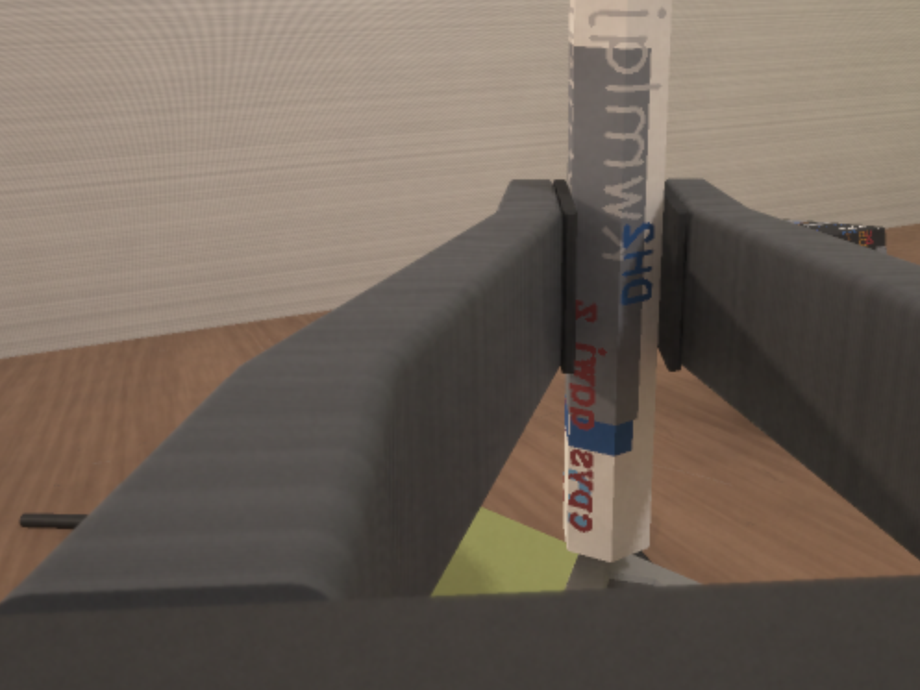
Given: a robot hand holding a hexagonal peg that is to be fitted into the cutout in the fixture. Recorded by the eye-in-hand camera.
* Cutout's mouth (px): [649, 603]
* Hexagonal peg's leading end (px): [605, 535]
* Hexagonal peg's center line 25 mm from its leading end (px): [610, 363]
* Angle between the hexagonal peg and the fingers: 90°
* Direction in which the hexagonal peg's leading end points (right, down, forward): [-0.02, 0.95, 0.30]
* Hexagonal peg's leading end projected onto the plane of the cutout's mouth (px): [597, 555]
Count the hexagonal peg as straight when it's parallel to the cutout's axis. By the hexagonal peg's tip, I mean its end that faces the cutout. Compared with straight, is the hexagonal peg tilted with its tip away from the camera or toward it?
It's tilted with its tip away from the camera.
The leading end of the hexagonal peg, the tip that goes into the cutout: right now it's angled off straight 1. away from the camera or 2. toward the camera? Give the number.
1
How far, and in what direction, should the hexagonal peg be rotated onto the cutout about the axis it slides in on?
16 degrees clockwise
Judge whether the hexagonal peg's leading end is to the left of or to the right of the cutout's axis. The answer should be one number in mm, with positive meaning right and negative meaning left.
-8.6
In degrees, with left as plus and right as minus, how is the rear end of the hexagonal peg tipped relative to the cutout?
+17°
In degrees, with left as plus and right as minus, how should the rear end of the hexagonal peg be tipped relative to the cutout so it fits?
-17°
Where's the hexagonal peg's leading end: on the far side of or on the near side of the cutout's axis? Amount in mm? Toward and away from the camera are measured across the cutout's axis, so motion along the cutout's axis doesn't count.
Far side, 6.5 mm
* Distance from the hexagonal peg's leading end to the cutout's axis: 10.8 mm
